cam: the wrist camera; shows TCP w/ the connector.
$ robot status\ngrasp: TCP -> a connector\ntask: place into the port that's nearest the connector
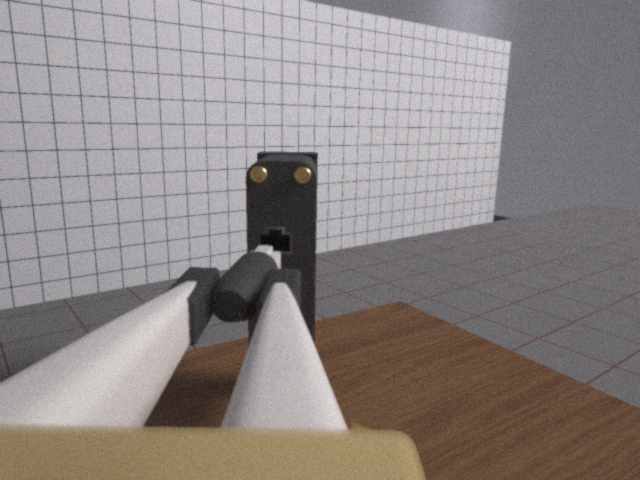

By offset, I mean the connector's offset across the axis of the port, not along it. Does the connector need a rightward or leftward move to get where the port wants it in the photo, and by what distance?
Rightward, 2 mm
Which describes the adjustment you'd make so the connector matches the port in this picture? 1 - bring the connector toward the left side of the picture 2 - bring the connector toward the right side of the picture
2
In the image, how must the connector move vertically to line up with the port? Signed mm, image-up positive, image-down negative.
+2 mm
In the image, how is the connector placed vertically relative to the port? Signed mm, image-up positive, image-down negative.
-2 mm
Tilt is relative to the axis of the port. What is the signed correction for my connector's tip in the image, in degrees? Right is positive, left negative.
-6°
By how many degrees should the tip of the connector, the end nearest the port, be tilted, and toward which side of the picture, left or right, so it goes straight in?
6° to the left
